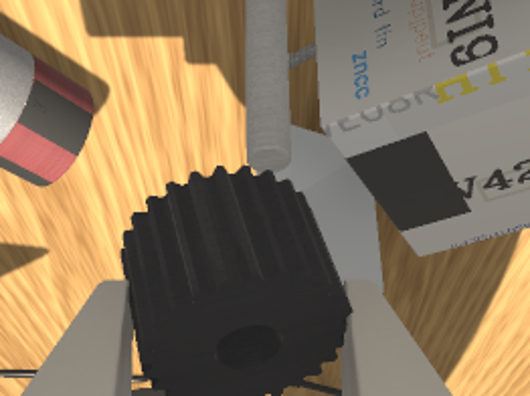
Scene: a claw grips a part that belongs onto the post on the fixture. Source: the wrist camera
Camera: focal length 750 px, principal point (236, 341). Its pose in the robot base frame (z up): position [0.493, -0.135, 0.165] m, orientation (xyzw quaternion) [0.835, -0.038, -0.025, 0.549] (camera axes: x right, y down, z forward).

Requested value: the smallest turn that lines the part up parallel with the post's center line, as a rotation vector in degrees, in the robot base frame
[12, -14, 0]
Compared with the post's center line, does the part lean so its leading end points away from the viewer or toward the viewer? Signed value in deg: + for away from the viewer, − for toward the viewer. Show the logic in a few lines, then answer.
If it were straight, the part would be seen about 59° from end-on
It's seen about 47° from end-on
Its tail end leans 59 - 47 = 12° toward the viewer, so its leading end points away from the viewer
So: +12
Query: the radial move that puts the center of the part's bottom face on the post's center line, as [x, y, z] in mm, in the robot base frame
[6.5, -12.6, 0.0]
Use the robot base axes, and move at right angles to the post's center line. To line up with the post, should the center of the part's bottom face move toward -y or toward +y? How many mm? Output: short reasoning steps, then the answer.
Move to the right ≈ 7.4 mm, along [1.00, -0.08, 0.00]
Move away from the viewer ≈ 12.1 mm, along [-0.08, -1.00, 0.00]
y: 7.4 × -0.08 + 12.1 × -1.0 = -12.7 mm
So: 12.7 mm -y
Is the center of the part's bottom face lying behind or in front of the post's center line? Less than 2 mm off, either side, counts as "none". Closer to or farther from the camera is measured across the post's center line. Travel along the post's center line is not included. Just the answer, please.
in front
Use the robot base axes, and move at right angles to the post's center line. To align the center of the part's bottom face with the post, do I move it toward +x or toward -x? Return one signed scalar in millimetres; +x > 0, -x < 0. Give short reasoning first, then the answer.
Move to the right ≈ 7.4 mm, along [1.00, -0.08, 0.00]
Move away from the viewer ≈ 12.1 mm, along [-0.08, -1.00, 0.00]
x: 7.4 × 1.0 + 12.1 × -0.08 = 6.4 mm
So: +6.4
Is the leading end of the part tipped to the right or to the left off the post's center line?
left
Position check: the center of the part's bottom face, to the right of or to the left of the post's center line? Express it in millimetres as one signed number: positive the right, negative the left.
-7.4
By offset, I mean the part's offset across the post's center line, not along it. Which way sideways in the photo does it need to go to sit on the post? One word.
right
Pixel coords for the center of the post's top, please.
(268, 161)
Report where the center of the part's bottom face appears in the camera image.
(218, 243)
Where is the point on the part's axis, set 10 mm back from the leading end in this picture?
(234, 299)
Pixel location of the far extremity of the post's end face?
(268, 173)
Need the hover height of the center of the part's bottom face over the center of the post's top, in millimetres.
22.1
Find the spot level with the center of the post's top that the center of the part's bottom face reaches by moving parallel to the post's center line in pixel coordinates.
(219, 110)
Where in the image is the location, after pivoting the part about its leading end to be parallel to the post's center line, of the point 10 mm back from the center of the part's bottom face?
(217, 310)
